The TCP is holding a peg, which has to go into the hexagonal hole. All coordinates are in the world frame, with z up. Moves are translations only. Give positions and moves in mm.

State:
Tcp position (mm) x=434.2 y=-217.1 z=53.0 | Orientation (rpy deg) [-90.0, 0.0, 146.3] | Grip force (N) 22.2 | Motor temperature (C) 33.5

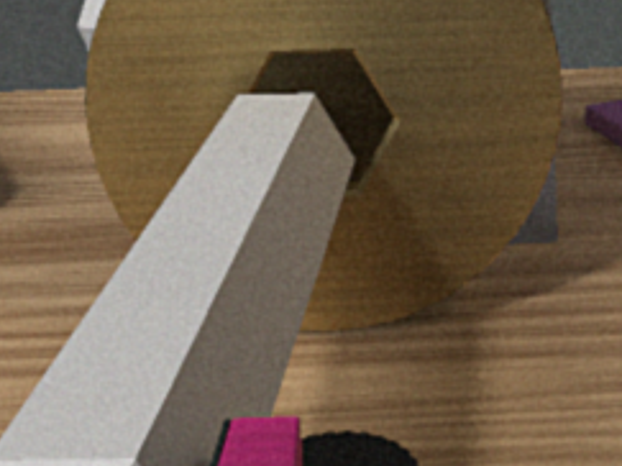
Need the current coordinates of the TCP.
x=434.2 y=-217.1 z=53.0
